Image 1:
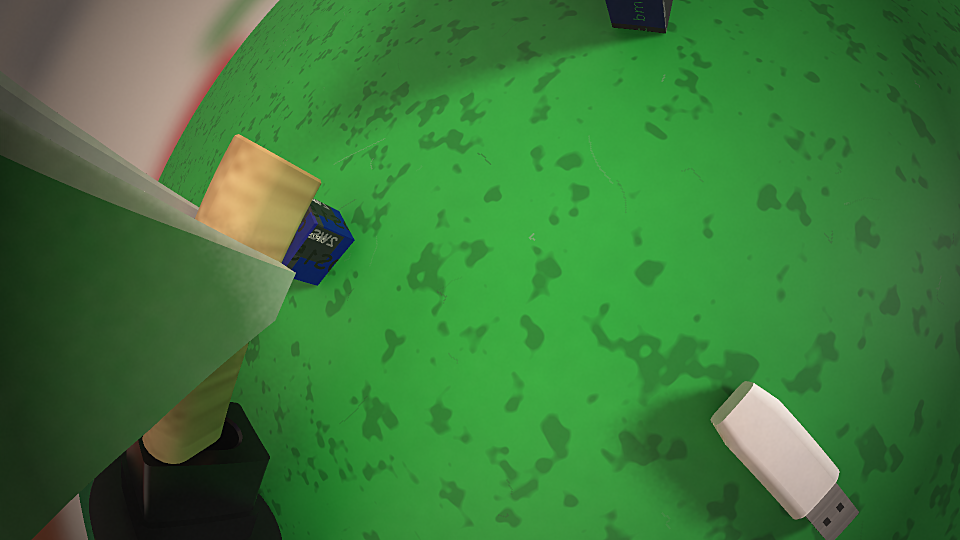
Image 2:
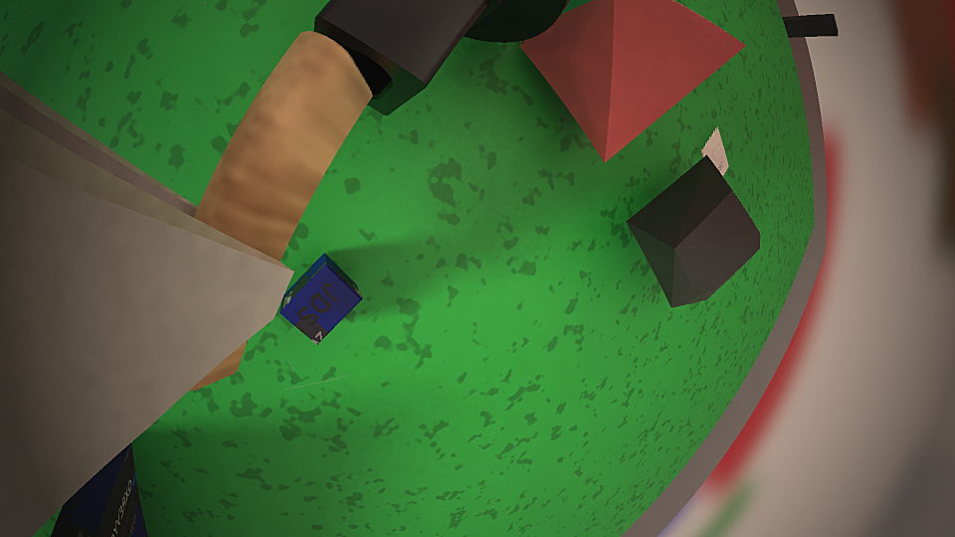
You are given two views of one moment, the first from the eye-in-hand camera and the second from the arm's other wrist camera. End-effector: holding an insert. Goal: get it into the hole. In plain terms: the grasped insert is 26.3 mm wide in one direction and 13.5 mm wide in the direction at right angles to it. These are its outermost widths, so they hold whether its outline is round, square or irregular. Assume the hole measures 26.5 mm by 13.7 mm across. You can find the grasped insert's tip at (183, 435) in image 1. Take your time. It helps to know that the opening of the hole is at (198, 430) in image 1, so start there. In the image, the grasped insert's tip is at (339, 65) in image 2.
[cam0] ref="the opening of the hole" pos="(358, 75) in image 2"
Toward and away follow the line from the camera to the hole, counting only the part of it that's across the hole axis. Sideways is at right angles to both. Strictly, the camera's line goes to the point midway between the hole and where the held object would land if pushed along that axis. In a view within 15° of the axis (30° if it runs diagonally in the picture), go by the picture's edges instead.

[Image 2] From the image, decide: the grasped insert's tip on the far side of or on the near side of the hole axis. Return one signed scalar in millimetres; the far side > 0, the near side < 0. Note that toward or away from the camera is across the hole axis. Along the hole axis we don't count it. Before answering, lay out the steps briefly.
Image 2: tip at (339, 65), hole at (358, 75)
Image 1: tip at (183, 435), hole at (198, 430)
Let g be the gap along the axis, d the offset away from image 2's camera, and s the offset to the right in image 2
s ≈ -4.8 mm
In image 2 it looks 0.4 mm out along the axis: 0.96 g + 0.29 d + 0.01 s = 0.4
In image 1 it looks -3.7 mm across the axis (right is positive): 0.93 d - 0.37 s = -3.7
Solving: g = 2.2 mm, d = -5.9 mm
Answer: -5.9
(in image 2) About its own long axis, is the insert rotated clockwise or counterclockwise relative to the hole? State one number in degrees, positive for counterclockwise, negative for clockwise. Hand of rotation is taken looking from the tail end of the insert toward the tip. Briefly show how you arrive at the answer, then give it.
Across its tip, its midline runs from (318, 58) to (362, 74)
Matched to the hole, that would run from (315, 51) to (363, 80)
So it's rolled about 30° counterclockwise
Answer: 30
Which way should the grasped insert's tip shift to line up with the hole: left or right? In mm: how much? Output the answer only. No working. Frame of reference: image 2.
Right, 4.8 mm
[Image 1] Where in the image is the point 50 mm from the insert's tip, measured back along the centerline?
(233, 260)
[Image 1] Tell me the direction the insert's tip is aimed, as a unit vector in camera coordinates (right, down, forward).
[-0.49, 0.87, 0.00]
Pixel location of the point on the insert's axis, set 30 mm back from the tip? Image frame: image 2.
(263, 191)
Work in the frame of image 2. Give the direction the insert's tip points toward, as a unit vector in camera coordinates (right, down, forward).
[0.49, -0.87, 0.00]
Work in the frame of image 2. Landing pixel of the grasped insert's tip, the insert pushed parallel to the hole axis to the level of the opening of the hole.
(345, 57)
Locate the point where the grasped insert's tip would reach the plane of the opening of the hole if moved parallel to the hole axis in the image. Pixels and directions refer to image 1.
(182, 441)
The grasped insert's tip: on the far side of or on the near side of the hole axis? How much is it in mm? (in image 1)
Near side, 6.5 mm
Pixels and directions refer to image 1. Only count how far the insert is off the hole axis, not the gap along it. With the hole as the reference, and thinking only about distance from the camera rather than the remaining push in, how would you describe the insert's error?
Closer to the camera than the target
